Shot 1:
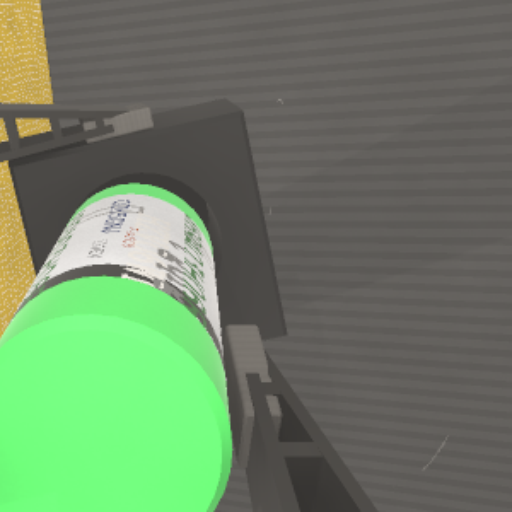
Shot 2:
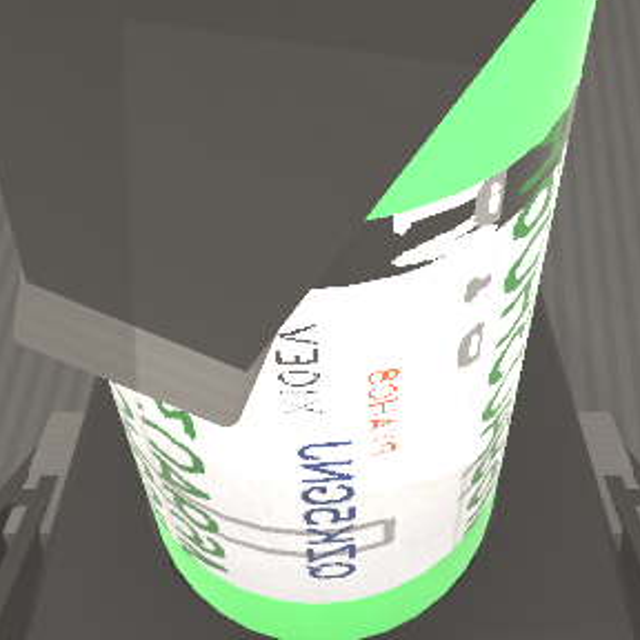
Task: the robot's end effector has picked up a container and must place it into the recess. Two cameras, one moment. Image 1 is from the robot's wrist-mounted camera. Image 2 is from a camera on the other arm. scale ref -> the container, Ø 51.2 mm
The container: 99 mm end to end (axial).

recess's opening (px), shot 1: x=143, y=249
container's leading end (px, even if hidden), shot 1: x=136, y=255
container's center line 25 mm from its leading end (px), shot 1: x=130, y=285
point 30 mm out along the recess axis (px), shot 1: x=148, y=285
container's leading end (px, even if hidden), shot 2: x=323, y=459
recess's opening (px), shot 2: x=322, y=456
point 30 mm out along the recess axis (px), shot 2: x=320, y=321
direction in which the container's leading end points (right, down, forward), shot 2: [0.02, 0.77, 0.63]
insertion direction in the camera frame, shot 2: [0.00, 0.84, 0.54]
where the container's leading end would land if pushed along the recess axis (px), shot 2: x=323, y=471
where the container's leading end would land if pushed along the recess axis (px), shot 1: x=136, y=252

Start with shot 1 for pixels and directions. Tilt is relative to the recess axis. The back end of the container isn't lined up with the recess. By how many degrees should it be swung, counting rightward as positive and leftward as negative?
+7°

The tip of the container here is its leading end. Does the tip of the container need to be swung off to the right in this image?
No.

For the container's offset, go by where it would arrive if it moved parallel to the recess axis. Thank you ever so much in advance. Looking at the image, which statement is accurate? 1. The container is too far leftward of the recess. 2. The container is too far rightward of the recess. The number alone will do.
1

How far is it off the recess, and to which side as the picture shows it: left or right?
2.5 mm to the left
